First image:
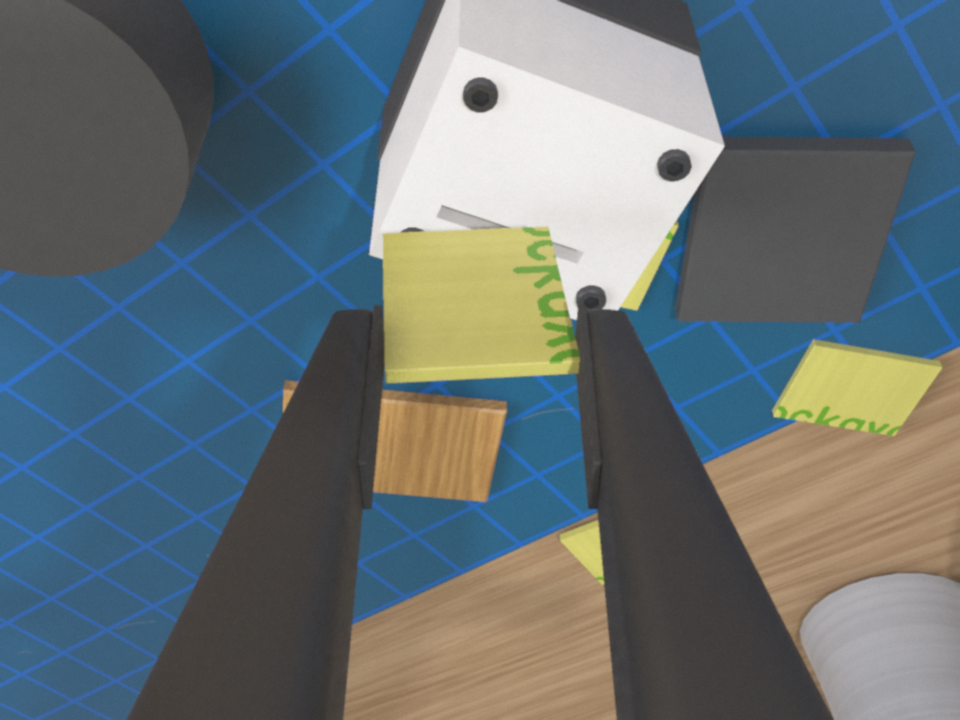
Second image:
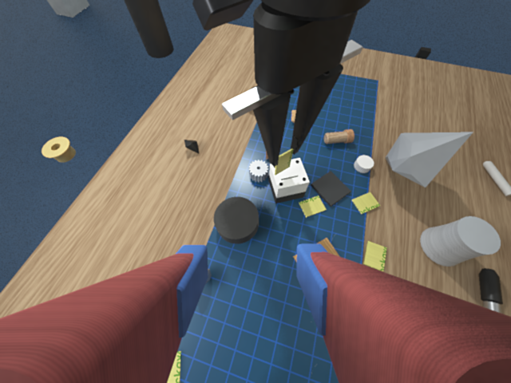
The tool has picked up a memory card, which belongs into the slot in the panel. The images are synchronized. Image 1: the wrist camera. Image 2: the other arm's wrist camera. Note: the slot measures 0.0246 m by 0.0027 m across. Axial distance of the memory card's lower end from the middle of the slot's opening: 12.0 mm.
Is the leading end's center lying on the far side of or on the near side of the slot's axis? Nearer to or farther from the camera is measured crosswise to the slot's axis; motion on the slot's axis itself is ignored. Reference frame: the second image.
Far side

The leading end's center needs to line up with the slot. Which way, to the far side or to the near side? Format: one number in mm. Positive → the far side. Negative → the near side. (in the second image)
-1

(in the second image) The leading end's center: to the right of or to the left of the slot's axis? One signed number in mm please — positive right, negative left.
-11

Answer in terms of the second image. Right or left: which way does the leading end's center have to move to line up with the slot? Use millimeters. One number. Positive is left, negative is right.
-11

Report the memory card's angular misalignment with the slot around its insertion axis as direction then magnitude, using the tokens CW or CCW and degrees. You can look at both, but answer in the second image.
CCW 22

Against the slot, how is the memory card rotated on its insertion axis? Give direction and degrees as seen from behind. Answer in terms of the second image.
Anticlockwise 22°

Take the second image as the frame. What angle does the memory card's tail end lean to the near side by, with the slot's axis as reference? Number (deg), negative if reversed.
-7

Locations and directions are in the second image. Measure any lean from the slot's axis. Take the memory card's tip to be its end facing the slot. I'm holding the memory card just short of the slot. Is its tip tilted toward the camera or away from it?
Toward the camera.
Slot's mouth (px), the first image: (511, 235)
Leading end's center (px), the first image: (465, 235)
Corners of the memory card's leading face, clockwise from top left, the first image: (382, 232), (548, 225), (547, 237), (383, 245)
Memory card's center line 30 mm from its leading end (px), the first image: (482, 362)
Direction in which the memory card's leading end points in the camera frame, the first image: [-0.08, -0.61, 0.79]
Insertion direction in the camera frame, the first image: [0.00, -0.69, 0.73]
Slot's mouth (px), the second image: (289, 177)
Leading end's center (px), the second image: (282, 170)
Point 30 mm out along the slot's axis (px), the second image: (292, 165)
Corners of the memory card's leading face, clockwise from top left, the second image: (274, 174), (288, 166), (290, 167), (275, 175)
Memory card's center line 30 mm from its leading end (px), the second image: (284, 154)
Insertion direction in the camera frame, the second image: [0.02, 0.45, 0.89]
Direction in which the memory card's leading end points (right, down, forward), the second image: [0.01, 0.56, 0.83]
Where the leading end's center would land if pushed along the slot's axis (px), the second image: (281, 175)
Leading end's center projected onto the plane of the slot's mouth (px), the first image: (466, 187)

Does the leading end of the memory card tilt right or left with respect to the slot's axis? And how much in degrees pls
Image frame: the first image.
Left, 4°

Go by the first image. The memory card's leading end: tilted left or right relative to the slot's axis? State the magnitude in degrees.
Left, 4°
